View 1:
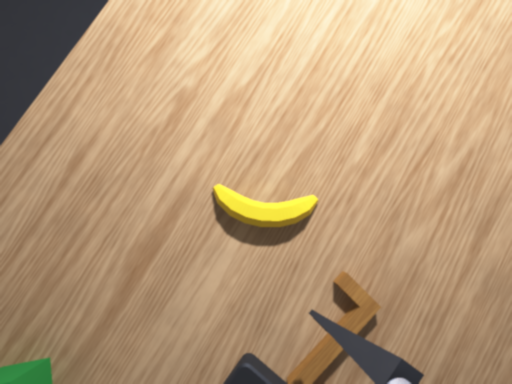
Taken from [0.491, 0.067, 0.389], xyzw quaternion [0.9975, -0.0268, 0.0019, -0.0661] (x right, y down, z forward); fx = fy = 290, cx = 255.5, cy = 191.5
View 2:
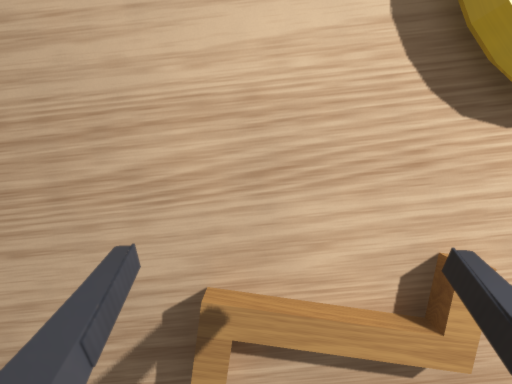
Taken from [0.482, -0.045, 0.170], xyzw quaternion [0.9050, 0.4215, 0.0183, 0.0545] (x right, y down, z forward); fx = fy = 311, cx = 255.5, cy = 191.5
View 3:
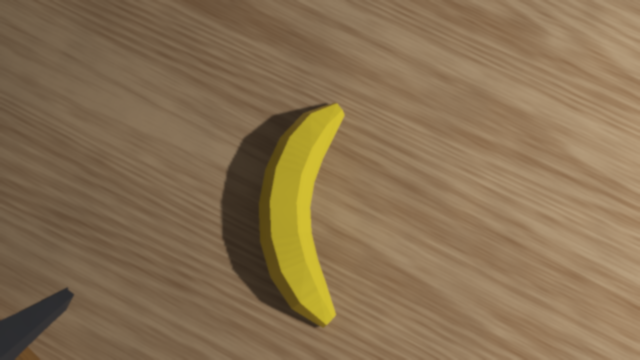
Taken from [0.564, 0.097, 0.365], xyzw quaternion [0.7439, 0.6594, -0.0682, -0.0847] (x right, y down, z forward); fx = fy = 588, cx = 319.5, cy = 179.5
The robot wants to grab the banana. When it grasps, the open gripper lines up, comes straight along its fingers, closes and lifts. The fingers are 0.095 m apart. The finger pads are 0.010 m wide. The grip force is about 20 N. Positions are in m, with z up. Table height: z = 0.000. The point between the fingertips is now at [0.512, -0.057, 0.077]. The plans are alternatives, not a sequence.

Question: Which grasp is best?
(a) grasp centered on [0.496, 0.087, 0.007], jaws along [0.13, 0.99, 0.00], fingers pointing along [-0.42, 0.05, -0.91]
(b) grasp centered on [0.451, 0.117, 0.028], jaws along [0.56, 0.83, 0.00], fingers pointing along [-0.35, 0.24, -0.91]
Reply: (a)

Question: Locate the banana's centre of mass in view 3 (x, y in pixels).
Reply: [296, 206]

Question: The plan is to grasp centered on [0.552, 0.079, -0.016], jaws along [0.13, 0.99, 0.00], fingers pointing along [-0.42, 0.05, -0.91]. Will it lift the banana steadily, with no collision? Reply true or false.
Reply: false

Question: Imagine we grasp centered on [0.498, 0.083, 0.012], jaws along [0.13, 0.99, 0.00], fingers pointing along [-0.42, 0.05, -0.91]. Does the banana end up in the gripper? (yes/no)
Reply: yes

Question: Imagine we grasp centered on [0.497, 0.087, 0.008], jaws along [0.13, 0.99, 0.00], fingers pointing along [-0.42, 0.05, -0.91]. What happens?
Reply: It's held firmly, and lifts cleanly.

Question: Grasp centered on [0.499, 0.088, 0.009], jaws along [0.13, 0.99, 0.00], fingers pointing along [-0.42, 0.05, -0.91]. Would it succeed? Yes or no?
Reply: Yes
